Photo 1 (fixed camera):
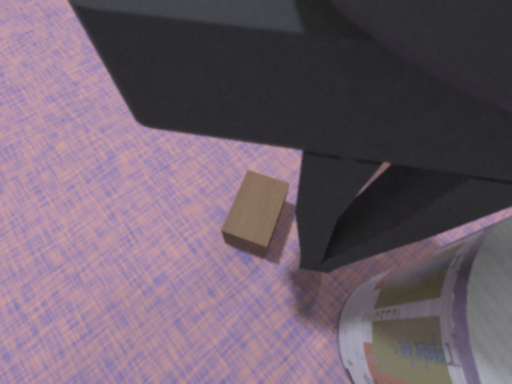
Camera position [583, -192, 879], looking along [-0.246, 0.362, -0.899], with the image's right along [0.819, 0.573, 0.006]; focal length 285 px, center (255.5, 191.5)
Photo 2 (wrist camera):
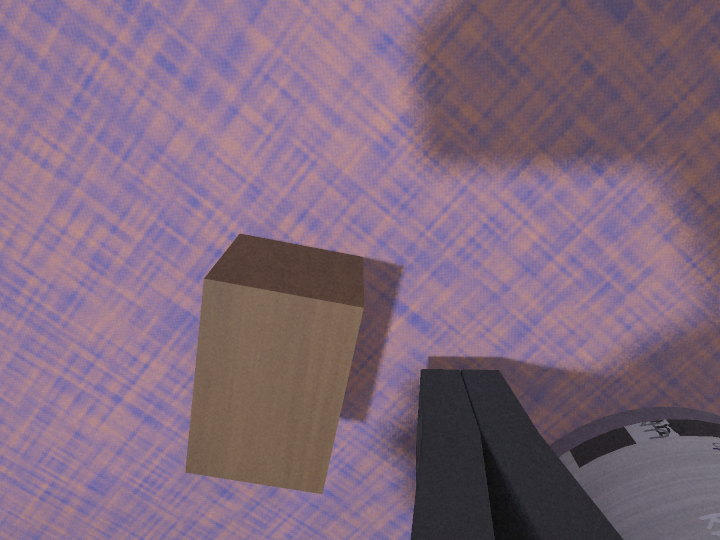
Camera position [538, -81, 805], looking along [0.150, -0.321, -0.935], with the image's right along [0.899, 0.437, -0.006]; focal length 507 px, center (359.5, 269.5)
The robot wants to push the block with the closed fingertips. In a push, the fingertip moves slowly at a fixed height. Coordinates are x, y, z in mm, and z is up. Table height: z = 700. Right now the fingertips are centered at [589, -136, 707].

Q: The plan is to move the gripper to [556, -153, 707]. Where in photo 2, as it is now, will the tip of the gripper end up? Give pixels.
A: [298, 411]

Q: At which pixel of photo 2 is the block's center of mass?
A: [279, 358]

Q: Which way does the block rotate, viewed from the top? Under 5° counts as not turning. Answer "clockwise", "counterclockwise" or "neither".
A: clockwise
